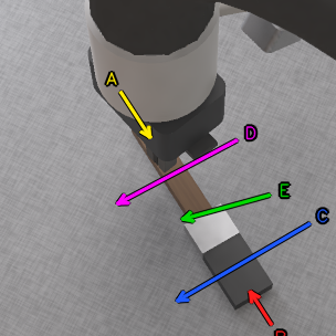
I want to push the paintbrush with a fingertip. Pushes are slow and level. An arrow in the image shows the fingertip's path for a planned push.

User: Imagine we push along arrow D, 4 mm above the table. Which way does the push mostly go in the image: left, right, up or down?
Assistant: left

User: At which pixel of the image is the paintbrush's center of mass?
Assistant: (200, 214)

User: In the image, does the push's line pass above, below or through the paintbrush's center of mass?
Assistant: Above it

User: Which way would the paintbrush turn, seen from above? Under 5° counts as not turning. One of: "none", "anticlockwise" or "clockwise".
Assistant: anticlockwise
